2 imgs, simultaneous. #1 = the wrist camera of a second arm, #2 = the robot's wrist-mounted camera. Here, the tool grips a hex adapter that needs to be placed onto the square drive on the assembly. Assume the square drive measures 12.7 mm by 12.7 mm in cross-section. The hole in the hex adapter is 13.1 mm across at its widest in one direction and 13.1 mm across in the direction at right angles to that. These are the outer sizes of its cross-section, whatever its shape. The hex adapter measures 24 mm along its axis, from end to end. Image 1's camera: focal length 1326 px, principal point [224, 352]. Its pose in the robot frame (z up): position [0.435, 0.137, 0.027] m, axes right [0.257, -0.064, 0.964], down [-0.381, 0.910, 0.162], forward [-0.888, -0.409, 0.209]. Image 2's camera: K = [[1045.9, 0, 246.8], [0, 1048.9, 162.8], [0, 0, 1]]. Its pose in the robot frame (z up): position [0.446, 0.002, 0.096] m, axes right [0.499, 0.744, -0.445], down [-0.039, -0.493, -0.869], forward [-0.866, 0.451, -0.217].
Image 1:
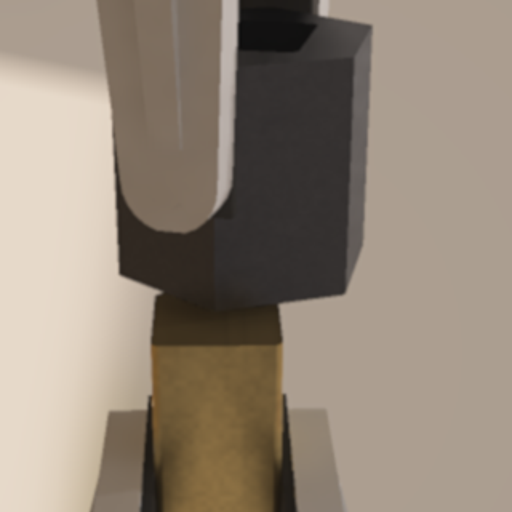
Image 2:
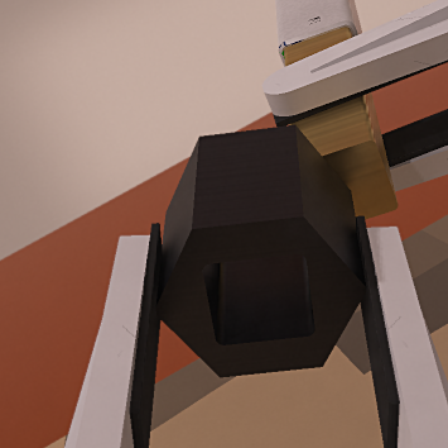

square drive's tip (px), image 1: [216, 318]
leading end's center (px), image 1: [244, 261]
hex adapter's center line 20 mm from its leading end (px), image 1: [244, 77]
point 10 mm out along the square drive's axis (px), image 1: [215, 223]
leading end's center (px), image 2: [258, 200]
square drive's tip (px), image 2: [346, 187]
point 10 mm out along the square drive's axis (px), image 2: [352, 224]
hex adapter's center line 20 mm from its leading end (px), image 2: [259, 280]
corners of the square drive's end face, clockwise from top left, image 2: [291, 166], [374, 138], [399, 208], [319, 234]
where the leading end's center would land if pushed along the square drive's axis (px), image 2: [257, 197]
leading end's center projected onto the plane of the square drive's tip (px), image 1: [244, 268]
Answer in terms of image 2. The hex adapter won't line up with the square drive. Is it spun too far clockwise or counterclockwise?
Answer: It's spun 13.2° too far clockwise.
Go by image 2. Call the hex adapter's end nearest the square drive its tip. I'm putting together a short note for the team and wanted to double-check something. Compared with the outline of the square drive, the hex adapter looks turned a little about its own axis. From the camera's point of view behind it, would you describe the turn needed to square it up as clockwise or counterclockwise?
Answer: Counterclockwise
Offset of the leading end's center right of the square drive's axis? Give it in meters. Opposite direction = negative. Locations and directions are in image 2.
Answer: -0.013
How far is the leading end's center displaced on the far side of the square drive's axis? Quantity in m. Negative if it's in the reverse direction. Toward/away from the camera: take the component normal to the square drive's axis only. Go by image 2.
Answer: 0.000
